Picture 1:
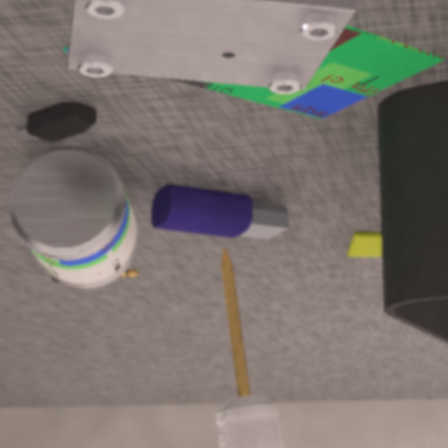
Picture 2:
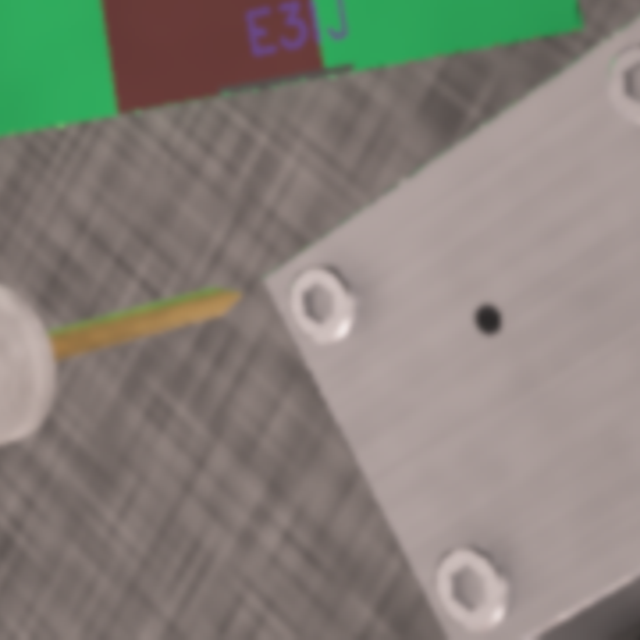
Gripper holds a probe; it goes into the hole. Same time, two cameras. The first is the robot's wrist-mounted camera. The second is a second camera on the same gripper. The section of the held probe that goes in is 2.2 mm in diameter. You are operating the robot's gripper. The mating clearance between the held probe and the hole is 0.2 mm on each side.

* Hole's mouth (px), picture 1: [228, 55]
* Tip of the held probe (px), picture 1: [224, 247]
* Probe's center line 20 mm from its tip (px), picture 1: [238, 354]
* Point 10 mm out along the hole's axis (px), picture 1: [227, 102]
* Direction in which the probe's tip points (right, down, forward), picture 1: [-0.15, -0.92, 0.36]
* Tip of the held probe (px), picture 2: [240, 294]
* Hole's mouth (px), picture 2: [488, 319]
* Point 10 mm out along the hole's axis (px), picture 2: [434, 323]
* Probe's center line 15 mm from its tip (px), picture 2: [125, 326]
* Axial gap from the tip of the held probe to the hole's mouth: 37.5 mm
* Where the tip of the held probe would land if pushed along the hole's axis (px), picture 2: [460, 282]
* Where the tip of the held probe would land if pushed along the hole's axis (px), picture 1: [227, 63]
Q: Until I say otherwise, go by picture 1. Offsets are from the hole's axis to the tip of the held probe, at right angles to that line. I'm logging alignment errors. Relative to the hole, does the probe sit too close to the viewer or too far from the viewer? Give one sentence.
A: It sits too far from the viewer.
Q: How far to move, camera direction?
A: 3.9 mm toward the camera.
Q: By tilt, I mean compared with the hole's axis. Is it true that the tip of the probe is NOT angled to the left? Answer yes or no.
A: no
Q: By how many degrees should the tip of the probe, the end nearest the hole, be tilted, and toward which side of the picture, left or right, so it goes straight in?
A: 8° to the right
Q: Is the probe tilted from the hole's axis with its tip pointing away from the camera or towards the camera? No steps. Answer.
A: Away
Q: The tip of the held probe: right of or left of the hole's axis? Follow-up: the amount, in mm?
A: 0.1 mm left
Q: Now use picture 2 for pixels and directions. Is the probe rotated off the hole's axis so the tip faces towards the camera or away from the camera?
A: Towards
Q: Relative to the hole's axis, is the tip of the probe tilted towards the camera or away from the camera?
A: Towards
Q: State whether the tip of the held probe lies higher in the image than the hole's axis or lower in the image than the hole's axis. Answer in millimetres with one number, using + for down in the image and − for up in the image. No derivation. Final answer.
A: -3.2
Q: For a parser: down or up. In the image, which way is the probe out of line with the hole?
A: up
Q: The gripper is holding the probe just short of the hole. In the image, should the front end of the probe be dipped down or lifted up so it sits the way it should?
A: down
